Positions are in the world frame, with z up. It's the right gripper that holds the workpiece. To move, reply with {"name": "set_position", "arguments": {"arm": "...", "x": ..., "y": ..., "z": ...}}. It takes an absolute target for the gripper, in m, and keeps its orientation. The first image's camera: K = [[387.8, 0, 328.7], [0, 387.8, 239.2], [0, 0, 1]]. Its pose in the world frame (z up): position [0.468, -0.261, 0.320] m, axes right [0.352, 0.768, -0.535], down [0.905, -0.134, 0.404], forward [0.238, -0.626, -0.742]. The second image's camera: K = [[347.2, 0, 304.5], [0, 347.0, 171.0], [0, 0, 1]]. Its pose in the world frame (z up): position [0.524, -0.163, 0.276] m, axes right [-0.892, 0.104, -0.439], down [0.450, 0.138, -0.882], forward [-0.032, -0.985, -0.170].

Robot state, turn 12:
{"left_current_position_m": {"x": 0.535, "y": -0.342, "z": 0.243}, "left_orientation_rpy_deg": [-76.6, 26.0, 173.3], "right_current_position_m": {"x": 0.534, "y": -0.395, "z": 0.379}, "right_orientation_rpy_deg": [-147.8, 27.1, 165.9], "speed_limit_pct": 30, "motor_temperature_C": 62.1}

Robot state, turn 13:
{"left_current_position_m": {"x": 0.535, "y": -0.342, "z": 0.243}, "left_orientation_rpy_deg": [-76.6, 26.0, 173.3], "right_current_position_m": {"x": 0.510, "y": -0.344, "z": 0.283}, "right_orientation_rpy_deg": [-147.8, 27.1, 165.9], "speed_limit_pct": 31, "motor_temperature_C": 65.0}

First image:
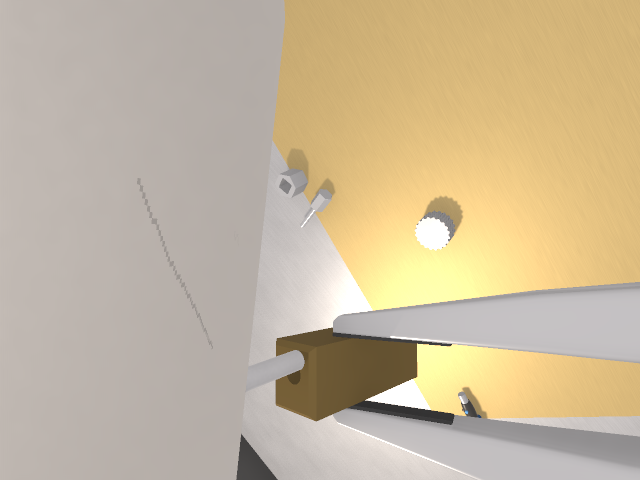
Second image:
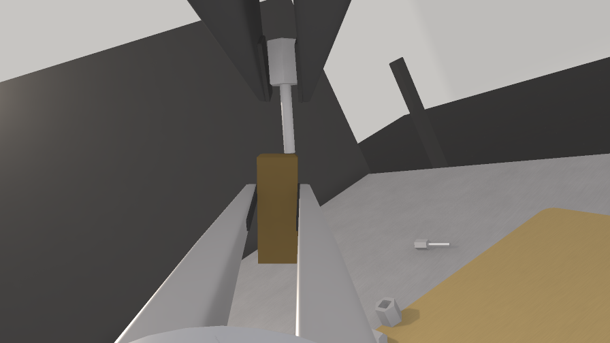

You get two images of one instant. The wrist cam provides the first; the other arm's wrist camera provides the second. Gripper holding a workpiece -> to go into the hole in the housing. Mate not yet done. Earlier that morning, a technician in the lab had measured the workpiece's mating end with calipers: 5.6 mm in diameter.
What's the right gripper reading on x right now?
0.510 m
